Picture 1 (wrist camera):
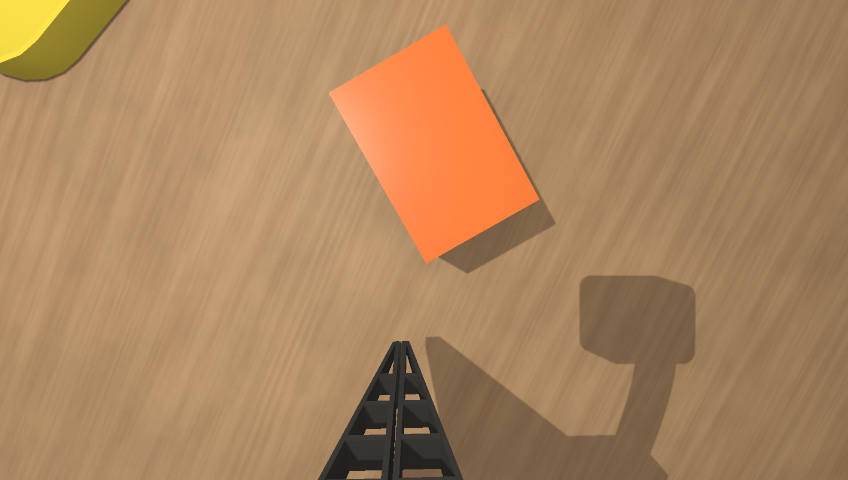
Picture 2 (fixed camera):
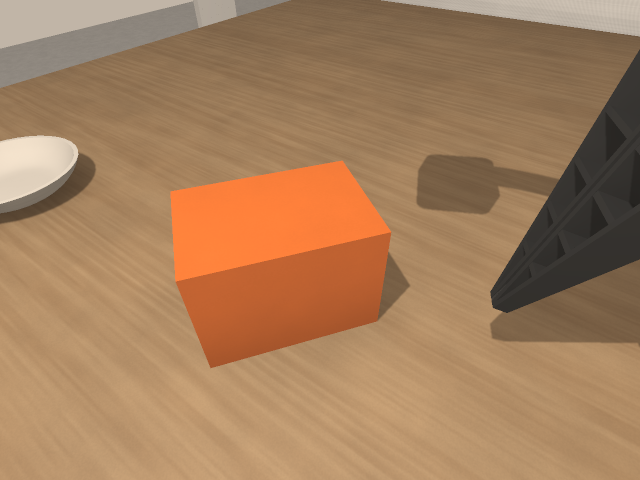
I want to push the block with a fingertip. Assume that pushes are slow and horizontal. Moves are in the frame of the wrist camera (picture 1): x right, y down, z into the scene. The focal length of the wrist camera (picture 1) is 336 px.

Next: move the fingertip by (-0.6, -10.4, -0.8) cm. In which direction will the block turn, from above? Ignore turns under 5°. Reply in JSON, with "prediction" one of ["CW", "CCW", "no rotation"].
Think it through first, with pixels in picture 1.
The push goes from (401, 346) to (387, 136).
In picture 1, it goes mostly up.
The center of mass is at (432, 158). Projected to the push's height, it's at (433, 154).
The push's line passes left of the center of mass.
Pushing up, left of the center of mass, turns it clockwise.
Answer: {"prediction": "CW"}

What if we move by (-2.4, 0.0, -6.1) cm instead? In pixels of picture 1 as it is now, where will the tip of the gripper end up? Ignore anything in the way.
(316, 405)

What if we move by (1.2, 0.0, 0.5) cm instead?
(425, 342)
